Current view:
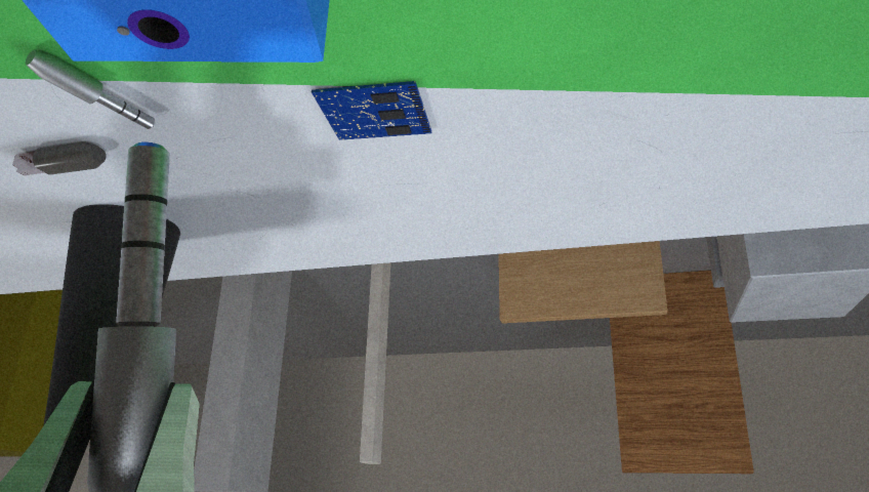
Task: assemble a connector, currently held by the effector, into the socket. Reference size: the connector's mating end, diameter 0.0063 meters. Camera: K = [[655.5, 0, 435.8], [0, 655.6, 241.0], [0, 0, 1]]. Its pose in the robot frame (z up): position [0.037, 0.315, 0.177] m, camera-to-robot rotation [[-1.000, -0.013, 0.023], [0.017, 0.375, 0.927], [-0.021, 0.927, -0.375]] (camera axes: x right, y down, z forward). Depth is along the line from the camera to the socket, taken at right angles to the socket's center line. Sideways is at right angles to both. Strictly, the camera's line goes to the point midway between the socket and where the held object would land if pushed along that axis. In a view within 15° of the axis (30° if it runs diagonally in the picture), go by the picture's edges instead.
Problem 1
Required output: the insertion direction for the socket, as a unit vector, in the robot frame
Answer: [0.00, 0.00, -1.00]
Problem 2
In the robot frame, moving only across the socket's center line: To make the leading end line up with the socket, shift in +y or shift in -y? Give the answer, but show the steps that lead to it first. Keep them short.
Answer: Move right ≈ -2.4 mm, along [-0.88, 0.48, 0.00]
Move away from the camera ≈ -2.2 mm, along [0.48, 0.88, 0.00]
y: -2.4 × 0.48 + -2.2 × 0.88 = -3.1 mm
=> -y
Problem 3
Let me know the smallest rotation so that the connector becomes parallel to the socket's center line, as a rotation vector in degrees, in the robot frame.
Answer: [11, 2, 0]
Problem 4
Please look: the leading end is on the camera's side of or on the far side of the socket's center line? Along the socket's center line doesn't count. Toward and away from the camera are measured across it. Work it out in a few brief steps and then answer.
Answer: Leading end at (149, 146), socket at (158, 30)
Gap along the axis ≈ 21.4 mm
Pushed straight in, it lands at (171, 41)
Its miss has a component of 7.5 px away from the camera
Scale that way ≈ 3.39 px/mm
Offset = 7.5 / 3.39 = 2.2 mm
=> far side
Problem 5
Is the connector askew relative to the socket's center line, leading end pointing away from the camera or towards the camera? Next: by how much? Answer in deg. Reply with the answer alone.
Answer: towards, 8°
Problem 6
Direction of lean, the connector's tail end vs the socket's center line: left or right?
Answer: right
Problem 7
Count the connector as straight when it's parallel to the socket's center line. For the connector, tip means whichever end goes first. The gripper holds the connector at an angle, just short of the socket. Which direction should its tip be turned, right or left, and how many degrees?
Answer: Right, 7 degrees
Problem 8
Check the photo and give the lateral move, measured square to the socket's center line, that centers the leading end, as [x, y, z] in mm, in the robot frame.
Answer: [1.0, -3.1, 0.0]
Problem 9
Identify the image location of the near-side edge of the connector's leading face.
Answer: (150, 142)
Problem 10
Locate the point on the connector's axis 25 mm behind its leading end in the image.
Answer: (140, 297)
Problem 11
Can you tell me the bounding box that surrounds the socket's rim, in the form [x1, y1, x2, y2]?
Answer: [137, 16, 179, 42]
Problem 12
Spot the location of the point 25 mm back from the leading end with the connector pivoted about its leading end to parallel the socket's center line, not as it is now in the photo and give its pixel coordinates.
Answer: (119, 290)
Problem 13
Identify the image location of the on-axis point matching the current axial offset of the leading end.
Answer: (135, 136)
